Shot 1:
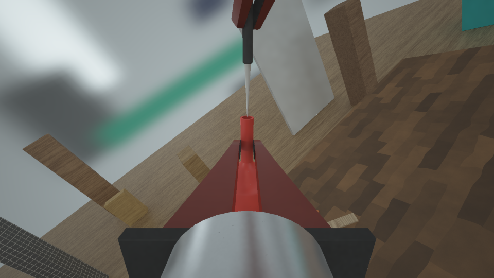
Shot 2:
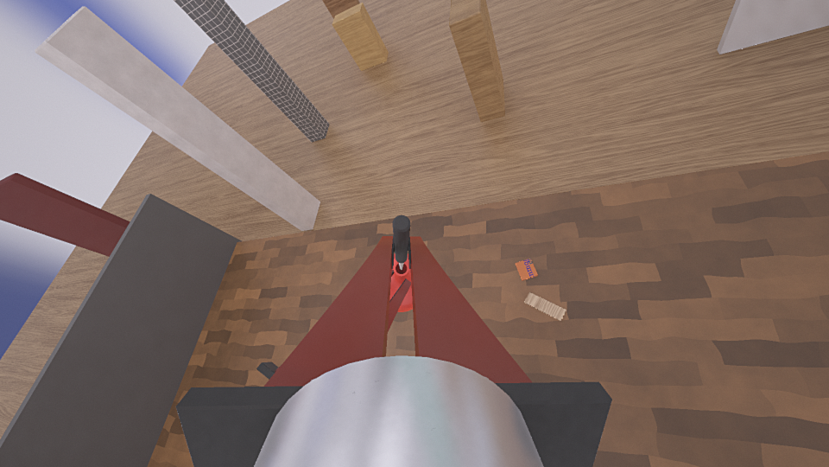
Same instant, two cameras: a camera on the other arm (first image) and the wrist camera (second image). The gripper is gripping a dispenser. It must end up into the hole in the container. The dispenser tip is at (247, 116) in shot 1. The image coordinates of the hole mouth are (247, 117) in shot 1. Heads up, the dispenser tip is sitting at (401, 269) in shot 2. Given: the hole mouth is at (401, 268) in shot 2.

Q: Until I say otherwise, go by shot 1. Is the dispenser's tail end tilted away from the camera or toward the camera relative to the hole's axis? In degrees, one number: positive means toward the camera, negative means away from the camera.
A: 0

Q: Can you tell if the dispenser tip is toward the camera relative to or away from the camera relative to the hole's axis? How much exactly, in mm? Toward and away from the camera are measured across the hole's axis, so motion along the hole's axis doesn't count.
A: 1 mm toward

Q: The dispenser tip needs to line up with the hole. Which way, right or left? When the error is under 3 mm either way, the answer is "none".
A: none
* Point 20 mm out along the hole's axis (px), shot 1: (247, 96)
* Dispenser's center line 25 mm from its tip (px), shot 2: (401, 263)
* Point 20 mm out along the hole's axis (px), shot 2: (401, 263)
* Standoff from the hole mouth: 1 mm
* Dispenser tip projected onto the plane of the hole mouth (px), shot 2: (401, 269)
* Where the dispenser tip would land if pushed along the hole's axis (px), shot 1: (247, 117)

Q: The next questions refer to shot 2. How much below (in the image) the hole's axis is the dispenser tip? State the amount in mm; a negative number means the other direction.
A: 1

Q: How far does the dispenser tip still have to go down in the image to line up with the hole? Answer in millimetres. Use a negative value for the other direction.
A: -1
